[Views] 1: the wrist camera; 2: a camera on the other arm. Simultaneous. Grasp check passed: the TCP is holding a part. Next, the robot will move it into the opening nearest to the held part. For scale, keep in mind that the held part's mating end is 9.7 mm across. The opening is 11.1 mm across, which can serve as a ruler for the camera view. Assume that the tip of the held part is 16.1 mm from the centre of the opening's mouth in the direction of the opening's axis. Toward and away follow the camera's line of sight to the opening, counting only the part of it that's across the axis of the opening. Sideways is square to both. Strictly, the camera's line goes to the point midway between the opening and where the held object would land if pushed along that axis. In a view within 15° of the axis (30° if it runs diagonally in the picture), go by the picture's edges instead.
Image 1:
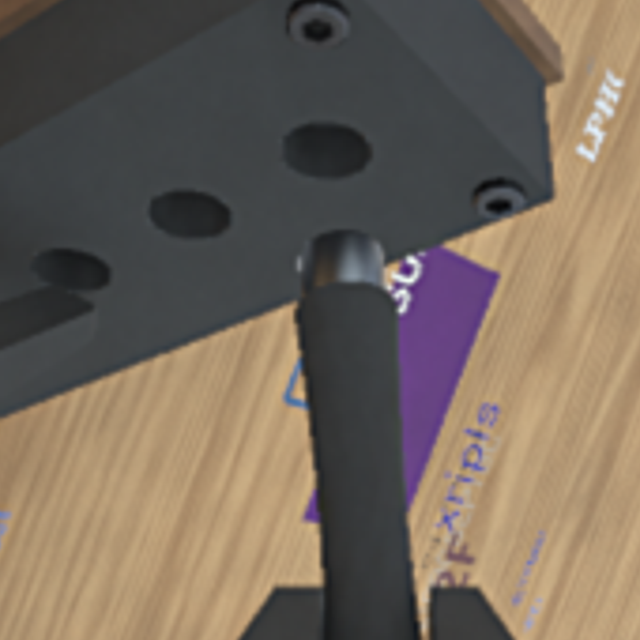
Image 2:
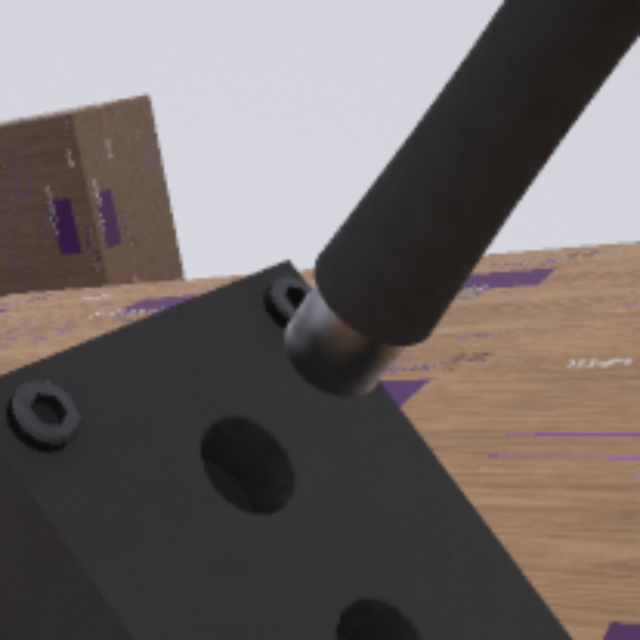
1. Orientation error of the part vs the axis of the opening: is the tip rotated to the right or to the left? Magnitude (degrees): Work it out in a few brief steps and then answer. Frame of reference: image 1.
Tip at [341, 256]
30 mm back along its center line: [359, 478]
If it were straight, that would be at [337, 496]
The difference has a component of 21.8 px to the right
At about 9.79 px/mm, that's 21.8 / 9.79 = 2.2 mm
Its tail end leans asin(2.2 / 30) = 4° that way, so its tip points to the left
=> left, 4 degrees
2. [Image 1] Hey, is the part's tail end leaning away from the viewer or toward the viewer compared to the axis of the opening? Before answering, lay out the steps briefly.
Tip at [341, 256]
30 mm back along its center line: [359, 478]
If it were straight, that would be at [337, 496]
The difference has a component of 15.3 px toward the viewer
At about 3.92 px/mm, that's 15.3 / 3.92 = 3.9 mm
Its tail end leans asin(3.9 / 30) = 7° that way, so its tip points away from the viewer
=> toward
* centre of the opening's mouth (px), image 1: [325, 152]
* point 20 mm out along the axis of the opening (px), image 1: [321, 289]
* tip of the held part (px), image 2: [330, 357]
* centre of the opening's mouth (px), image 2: [249, 465]
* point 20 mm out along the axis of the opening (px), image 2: [367, 356]
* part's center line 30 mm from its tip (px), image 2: [519, 91]
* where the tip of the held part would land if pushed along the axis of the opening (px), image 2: [239, 444]
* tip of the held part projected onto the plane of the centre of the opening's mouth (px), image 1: [343, 148]
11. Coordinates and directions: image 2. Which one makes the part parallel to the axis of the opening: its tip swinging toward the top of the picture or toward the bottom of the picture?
up
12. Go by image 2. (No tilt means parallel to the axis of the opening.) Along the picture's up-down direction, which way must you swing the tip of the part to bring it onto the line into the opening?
Upward
